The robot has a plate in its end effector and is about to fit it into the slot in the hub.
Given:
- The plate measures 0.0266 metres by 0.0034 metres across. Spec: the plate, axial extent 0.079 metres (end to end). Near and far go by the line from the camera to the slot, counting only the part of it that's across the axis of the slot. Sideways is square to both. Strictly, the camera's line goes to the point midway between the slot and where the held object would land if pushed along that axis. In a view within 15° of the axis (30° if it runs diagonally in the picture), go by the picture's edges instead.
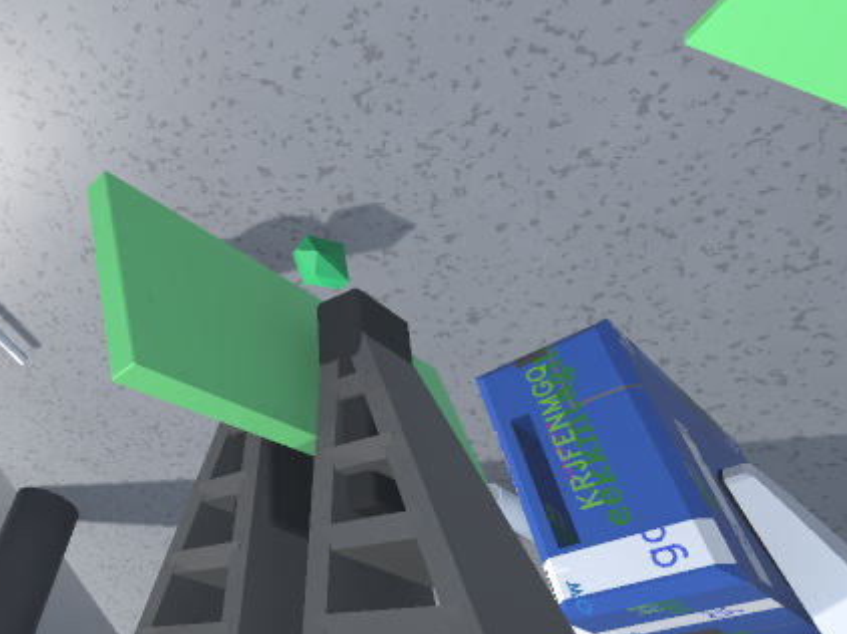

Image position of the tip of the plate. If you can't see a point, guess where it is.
x=457, y=439
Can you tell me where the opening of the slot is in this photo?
x=543, y=477
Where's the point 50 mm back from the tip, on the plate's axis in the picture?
x=278, y=350
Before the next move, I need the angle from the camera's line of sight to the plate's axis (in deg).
27.7°
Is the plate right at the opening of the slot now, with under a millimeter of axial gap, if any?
No
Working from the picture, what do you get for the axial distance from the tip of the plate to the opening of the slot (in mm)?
31.0 mm
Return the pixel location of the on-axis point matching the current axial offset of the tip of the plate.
x=459, y=426
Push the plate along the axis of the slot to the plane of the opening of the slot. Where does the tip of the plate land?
x=541, y=489
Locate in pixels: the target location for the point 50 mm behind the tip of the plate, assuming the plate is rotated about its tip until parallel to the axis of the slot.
x=262, y=324
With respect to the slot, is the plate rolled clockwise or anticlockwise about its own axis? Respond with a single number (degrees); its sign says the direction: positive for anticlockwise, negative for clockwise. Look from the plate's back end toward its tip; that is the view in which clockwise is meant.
3.4
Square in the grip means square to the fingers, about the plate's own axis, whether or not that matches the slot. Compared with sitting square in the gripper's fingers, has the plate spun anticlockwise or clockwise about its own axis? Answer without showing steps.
Anticlockwise
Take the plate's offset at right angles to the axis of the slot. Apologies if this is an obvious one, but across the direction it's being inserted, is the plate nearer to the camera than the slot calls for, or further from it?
nearer
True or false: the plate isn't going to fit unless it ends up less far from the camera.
False
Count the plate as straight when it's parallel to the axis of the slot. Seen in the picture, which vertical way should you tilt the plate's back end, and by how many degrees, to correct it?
Up, 2.1°
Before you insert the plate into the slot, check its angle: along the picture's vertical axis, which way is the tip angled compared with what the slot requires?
Up
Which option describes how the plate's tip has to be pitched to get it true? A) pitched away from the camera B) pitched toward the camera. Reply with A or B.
B
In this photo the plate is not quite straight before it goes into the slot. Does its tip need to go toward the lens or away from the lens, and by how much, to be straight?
Toward the lens, 5.8°
